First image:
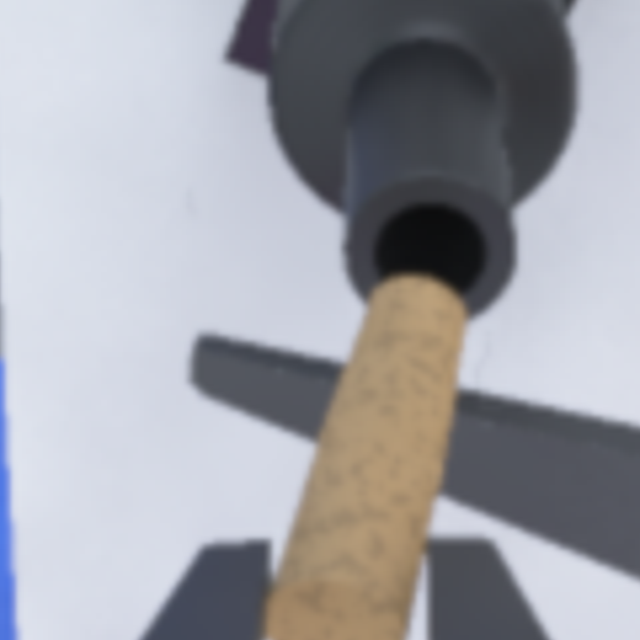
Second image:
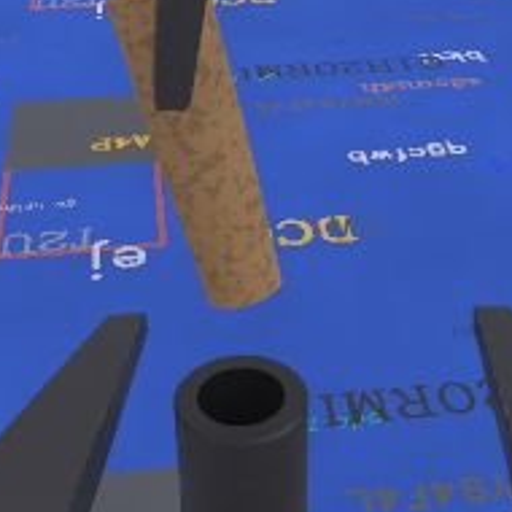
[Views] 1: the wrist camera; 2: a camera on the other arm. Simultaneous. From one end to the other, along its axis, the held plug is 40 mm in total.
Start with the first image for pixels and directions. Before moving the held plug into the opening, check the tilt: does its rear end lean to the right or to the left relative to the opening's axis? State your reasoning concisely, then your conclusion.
Tip at [416, 317]
30 mm back along its center line: [358, 539]
If it were straight, that would be at [421, 480]
The difference has a component of 66.5 px to the left
At about 11.84 px/mm, that's 66.5 / 11.84 = 5.6 mm
Its rear end leans asin(5.6 / 30) = 11° that way, so its tip points to the right
So: Left

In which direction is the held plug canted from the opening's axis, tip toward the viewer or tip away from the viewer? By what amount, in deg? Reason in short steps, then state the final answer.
Tip at [416, 317]
30 mm back along its center line: [358, 539]
If it were straight, that would be at [421, 480]
The difference has a component of 65.1 px away from the viewer
At about 10.06 px/mm, that's 65.1 / 10.06 = 6.5 mm
Its rear end leans asin(6.5 / 30) = 13° that way, so its tip points toward the viewer
So: Toward, 13°

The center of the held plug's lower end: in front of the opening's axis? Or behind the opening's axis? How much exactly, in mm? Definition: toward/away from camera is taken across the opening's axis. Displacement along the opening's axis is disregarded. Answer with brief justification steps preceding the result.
The first image: tip at [416, 317], opening at [430, 254]
The second image: tip at [244, 289], opening at [241, 396]
Let g be the gap along the axis, d the offset away from the first image's camera, and s the offset to the right in the first image
s ≈ -1.6 mm
In the first image it looks 6.1 mm out along the axis: 0.43 g + 0.91 d + 0.01 s = 6.1
In the second image it looks 13.6 mm out along the axis: 0.76 g - 0.06 d - 0.65 s = 13.6
Solving: g = 16.4 mm, d = -1.0 mm
So: In front, 1.0 mm

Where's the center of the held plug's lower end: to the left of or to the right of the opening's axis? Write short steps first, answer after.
Tip at [416, 317], opening at [430, 254]
Gap along the axis ≈ 16.5 mm
Pushed straight in, it lands at [414, 245]
Its miss has a component of 15.1 px to the left
Scale that way ≈ 9.64 px/mm
Offset = 15.1 / 9.64 = 1.6 mm
So: Left
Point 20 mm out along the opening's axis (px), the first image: [434, 343]
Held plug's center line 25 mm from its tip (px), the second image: [191, 109]
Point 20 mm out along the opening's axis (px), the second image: [237, 274]
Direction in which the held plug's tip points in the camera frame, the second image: [0.23, 0.90, 0.36]
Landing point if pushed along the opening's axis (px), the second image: [247, 387]

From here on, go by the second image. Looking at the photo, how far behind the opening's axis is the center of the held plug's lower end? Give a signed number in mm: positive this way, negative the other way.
1.7
